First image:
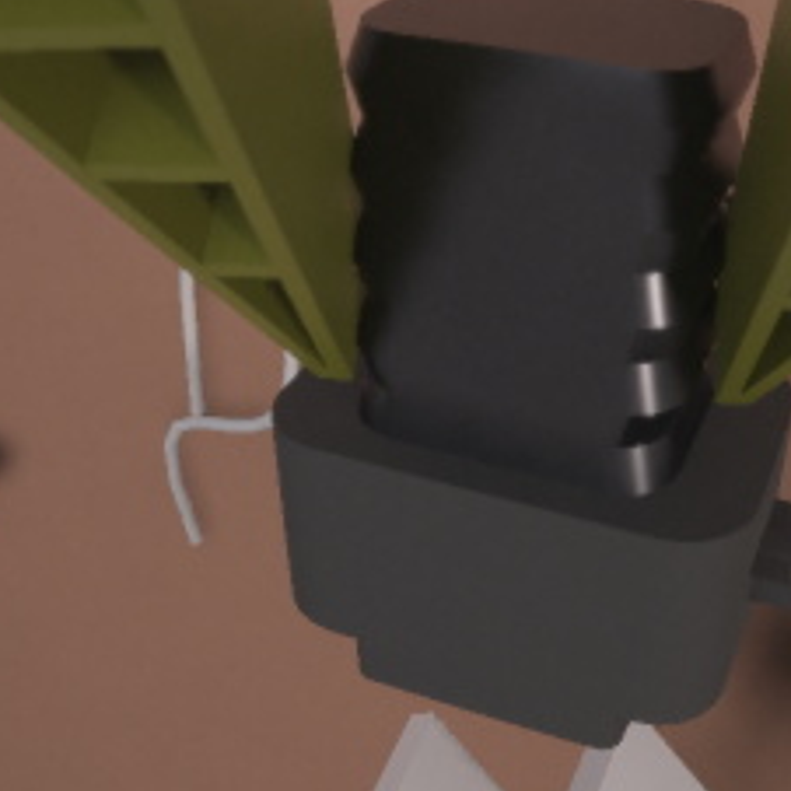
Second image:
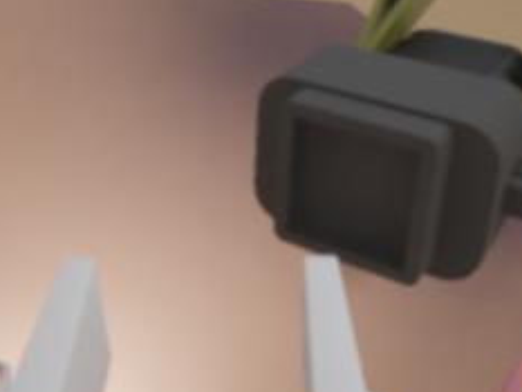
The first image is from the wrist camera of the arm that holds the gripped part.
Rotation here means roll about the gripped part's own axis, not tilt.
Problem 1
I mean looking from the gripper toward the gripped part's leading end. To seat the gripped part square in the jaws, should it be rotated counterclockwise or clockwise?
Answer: counterclockwise
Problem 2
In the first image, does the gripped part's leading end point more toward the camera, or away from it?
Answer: away
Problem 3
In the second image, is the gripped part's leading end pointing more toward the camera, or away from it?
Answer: toward
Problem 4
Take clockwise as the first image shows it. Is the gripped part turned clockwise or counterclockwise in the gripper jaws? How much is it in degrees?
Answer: clockwise, 17°
